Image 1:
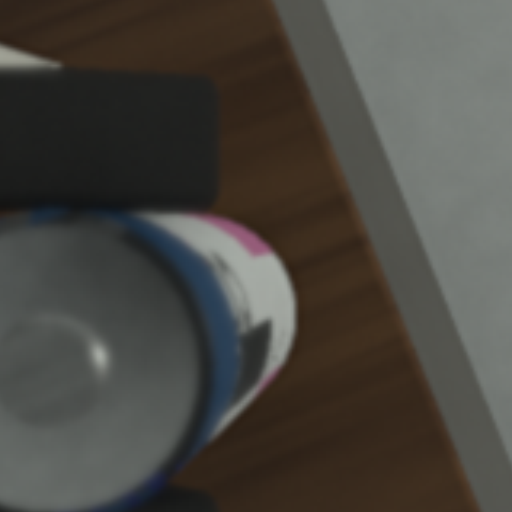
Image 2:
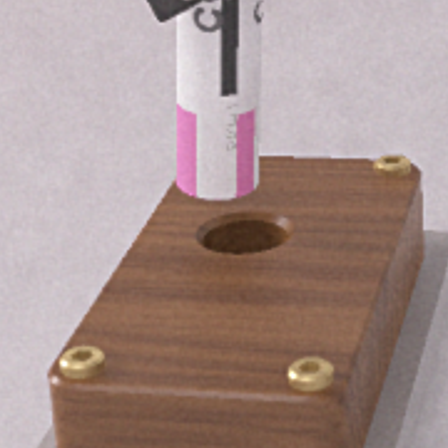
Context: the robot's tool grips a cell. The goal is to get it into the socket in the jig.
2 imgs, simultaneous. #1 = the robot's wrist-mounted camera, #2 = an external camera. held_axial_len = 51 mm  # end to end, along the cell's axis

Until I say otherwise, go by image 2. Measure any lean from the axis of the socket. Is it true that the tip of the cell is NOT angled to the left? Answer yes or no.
no
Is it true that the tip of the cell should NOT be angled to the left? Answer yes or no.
yes
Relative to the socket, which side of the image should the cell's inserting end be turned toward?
Right
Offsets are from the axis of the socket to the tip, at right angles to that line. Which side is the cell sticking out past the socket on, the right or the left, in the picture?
left
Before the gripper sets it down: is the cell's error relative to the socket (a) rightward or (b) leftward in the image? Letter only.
b
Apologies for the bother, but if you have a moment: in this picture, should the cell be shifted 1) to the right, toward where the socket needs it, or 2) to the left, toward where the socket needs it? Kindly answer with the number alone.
1
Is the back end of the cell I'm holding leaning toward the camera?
Yes.
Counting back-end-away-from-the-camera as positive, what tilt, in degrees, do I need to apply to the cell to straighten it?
3 degrees
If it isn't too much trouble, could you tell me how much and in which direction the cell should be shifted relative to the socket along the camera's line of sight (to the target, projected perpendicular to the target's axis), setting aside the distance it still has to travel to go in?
3.2 mm toward the camera
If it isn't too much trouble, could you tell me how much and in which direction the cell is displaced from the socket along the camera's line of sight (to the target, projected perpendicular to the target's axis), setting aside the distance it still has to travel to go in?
3.2 mm away from the camera
